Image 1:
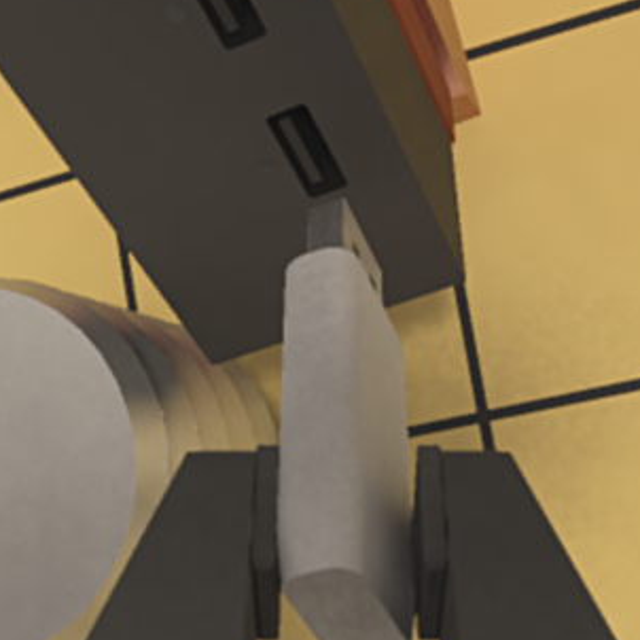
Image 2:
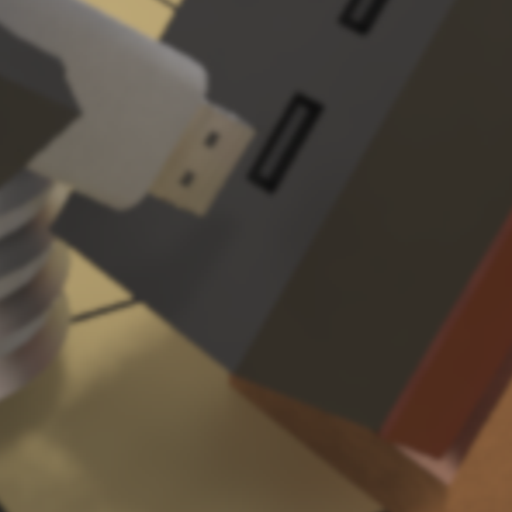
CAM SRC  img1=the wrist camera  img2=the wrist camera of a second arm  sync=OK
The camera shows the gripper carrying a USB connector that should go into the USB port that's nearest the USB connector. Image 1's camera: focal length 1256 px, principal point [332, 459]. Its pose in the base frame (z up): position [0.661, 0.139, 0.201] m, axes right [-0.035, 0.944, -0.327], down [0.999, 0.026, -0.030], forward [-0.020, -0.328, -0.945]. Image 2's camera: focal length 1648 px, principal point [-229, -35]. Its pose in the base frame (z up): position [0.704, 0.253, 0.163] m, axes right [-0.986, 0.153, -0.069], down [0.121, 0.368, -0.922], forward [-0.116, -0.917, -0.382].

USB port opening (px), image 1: [307, 152]
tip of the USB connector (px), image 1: [345, 240]
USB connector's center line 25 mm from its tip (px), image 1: [347, 396]
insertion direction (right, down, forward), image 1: [0.00, -0.75, 0.66]
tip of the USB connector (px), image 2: [217, 165]
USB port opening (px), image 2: [284, 142]
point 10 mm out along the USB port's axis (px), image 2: [234, 116]
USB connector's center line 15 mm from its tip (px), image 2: [135, 124]
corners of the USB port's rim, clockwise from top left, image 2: [296, 89], [326, 105], [273, 197], [243, 178]
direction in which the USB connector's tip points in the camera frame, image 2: [0.76, 0.37, 0.53]
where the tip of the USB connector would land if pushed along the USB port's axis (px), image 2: [271, 193]
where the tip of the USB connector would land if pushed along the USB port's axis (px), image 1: [344, 184]
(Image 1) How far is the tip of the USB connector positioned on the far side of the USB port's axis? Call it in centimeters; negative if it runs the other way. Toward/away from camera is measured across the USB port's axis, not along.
+0.46
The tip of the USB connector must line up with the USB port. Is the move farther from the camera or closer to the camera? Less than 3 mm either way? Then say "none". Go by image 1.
closer
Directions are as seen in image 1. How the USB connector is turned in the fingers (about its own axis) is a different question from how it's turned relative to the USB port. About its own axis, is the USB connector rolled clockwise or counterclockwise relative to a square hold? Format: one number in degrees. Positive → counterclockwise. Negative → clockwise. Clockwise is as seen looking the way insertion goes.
+22.3
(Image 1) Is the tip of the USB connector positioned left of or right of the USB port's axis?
right
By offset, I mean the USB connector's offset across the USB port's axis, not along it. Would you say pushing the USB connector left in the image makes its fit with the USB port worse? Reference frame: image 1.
No
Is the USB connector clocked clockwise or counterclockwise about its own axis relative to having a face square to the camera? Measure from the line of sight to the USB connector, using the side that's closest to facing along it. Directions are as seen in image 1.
counterclockwise
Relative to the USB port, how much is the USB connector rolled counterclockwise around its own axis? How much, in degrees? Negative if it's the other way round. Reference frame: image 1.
-1.8
